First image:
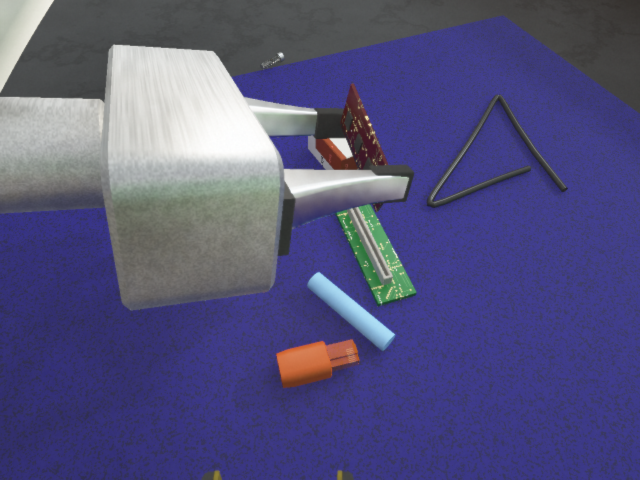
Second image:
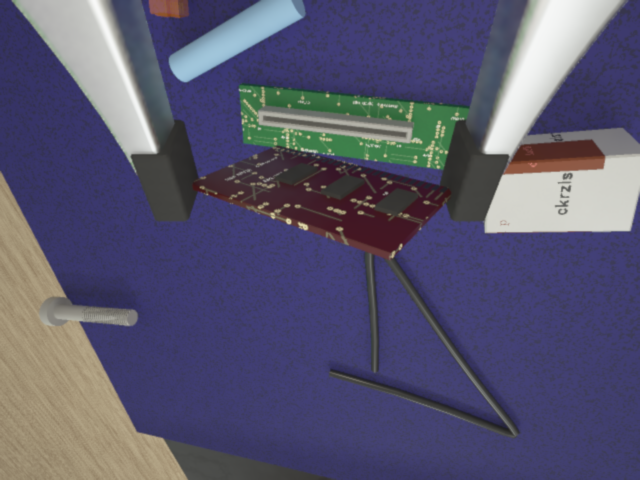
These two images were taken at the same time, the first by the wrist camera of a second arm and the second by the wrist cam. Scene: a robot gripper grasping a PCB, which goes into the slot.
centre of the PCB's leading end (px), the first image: (358, 166)
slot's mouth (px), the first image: (369, 238)
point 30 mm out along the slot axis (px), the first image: (375, 205)
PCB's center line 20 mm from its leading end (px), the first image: (366, 148)
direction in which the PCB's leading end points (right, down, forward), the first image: [-0.11, 0.29, 0.95]
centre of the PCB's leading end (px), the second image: (356, 167)
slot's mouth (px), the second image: (331, 126)
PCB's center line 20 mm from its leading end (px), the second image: (314, 192)
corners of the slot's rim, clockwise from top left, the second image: (263, 115), (405, 132), (404, 137), (263, 120)
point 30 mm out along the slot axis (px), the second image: (308, 156)
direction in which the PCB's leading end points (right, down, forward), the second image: [0.57, -0.43, 0.71]
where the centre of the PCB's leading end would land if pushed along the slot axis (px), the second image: (379, 118)
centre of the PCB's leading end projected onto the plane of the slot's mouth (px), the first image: (351, 218)

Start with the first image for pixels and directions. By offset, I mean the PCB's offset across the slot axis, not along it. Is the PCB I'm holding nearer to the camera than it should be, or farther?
It's farther than it should be.

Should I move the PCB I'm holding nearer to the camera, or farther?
I should move it nearer.

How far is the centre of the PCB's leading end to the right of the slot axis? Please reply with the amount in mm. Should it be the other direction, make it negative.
-13

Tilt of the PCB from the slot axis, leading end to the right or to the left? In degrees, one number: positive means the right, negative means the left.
-8

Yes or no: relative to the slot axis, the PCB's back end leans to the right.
yes

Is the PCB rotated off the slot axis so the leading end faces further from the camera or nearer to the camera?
further

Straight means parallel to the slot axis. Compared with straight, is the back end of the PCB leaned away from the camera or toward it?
Toward the camera

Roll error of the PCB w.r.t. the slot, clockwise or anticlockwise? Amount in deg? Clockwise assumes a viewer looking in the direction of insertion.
2° anticlockwise

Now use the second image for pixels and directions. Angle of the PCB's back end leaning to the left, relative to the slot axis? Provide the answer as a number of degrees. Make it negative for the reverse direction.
19

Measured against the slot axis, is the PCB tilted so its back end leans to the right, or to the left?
left

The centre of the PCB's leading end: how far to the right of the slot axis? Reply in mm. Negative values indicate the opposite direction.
18
